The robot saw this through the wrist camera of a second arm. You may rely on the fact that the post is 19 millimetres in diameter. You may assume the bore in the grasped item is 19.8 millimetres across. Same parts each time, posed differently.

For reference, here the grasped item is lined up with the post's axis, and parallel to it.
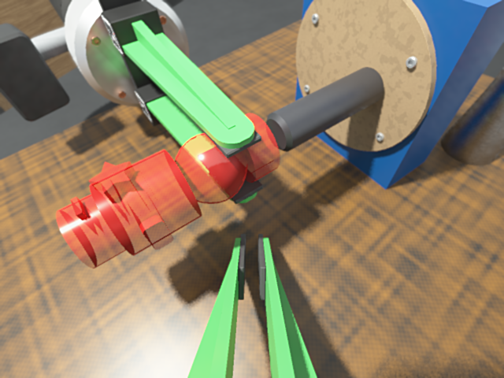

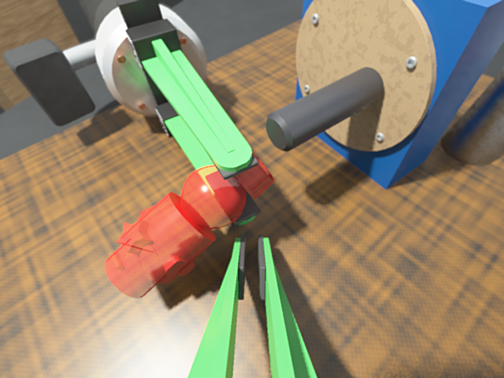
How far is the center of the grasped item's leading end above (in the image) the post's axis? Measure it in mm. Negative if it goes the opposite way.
-5.4

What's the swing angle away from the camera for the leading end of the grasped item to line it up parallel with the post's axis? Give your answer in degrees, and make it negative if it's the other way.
+16

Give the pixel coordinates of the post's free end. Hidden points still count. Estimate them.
(275, 134)

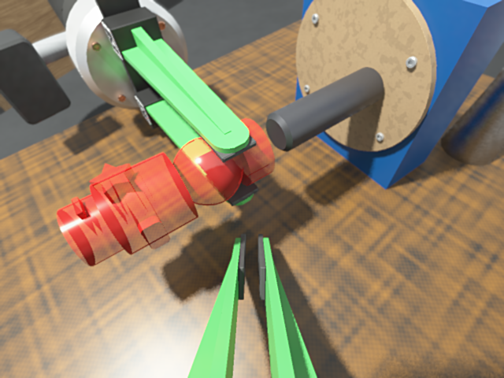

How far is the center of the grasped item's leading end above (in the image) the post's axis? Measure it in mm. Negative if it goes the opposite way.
-0.9

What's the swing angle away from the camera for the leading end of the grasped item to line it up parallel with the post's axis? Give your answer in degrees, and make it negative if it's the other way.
-1

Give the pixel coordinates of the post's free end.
(275, 134)

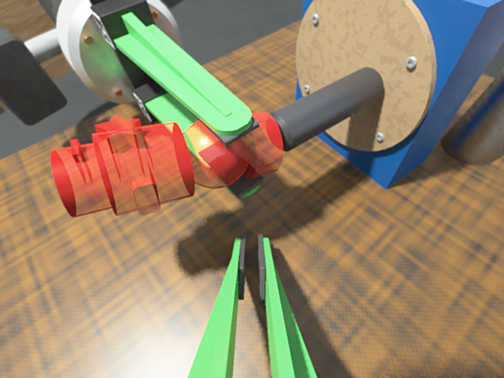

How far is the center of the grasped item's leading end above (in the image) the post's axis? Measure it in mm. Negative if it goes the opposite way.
-1.5

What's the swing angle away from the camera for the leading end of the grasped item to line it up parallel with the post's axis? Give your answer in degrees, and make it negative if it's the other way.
-3

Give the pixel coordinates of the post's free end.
(275, 134)

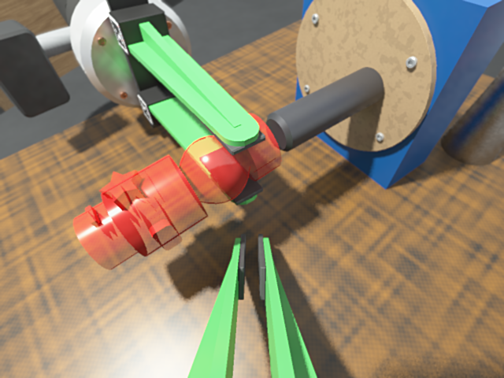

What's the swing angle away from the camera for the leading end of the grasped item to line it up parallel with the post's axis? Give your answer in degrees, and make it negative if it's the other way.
+4

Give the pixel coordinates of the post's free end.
(275, 134)

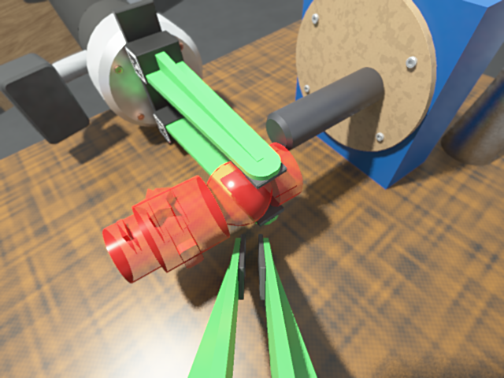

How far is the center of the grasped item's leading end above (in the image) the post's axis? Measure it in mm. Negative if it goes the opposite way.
-16.1

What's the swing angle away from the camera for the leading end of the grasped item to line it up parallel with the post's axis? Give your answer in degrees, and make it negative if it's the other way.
+1

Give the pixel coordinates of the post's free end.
(275, 134)

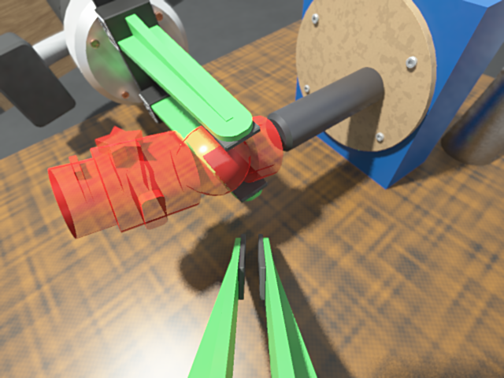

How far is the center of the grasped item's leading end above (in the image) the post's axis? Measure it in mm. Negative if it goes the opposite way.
-2.2

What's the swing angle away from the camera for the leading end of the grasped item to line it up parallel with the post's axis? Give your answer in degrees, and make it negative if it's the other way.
-9

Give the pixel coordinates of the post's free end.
(275, 134)

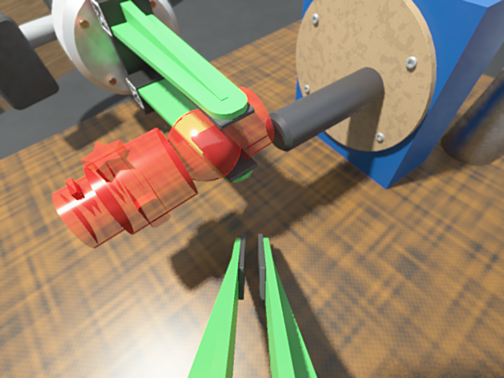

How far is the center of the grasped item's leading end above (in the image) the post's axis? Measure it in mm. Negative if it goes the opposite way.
+10.9

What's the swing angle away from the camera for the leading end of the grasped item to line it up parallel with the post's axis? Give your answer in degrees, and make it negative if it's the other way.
+2

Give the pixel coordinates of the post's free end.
(275, 134)
